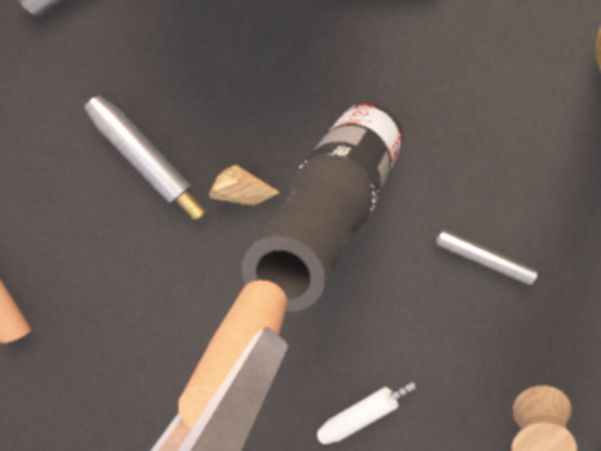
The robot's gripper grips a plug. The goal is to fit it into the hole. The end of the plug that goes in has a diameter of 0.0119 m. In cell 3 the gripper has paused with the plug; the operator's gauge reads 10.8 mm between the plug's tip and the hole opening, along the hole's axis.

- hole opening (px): (283, 275)
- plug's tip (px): (264, 300)
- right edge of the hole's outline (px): (310, 275)
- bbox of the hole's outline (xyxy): [256, 249, 310, 299]
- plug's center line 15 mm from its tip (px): (247, 338)
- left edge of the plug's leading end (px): (241, 300)
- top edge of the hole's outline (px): (279, 249)
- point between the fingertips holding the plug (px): (247, 359)
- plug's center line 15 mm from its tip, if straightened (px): (243, 333)
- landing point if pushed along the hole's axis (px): (277, 279)

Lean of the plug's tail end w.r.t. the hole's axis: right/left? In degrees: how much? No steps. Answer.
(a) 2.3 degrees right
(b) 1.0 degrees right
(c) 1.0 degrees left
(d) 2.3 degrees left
a

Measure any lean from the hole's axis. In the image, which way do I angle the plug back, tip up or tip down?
Tip down

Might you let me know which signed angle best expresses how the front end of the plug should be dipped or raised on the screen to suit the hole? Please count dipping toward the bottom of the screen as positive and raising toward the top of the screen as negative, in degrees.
+4.6°
